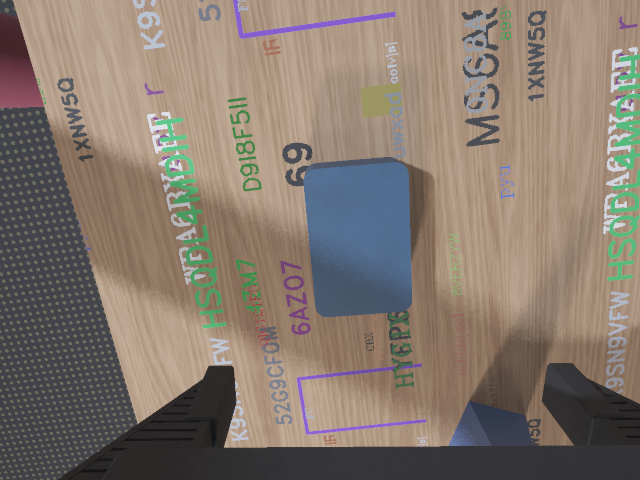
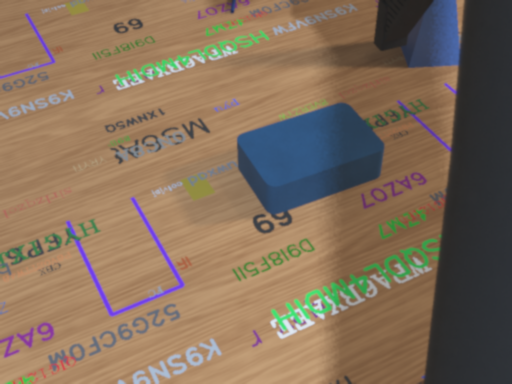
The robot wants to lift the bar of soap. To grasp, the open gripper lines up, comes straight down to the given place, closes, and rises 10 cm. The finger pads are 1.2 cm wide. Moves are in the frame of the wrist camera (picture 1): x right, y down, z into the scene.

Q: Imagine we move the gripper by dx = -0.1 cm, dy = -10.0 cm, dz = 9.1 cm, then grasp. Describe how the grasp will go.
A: The fingers miss it, and close on air.

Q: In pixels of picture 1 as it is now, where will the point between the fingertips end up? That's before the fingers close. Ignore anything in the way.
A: [360, 140]

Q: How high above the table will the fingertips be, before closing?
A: 1.3 cm

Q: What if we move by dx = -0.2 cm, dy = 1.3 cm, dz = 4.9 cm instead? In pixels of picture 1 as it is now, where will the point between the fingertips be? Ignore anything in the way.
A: [366, 377]

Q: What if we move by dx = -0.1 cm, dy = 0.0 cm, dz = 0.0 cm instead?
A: [384, 383]

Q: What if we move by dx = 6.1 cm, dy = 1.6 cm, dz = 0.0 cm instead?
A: [573, 433]

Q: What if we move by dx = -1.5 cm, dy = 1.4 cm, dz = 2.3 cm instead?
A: [339, 402]

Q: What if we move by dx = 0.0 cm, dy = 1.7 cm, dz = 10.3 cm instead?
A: [360, 354]

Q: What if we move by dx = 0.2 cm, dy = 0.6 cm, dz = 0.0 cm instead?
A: [395, 403]

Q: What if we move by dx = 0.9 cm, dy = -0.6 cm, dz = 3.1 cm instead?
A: [399, 342]

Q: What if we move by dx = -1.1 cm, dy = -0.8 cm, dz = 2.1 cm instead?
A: [350, 345]
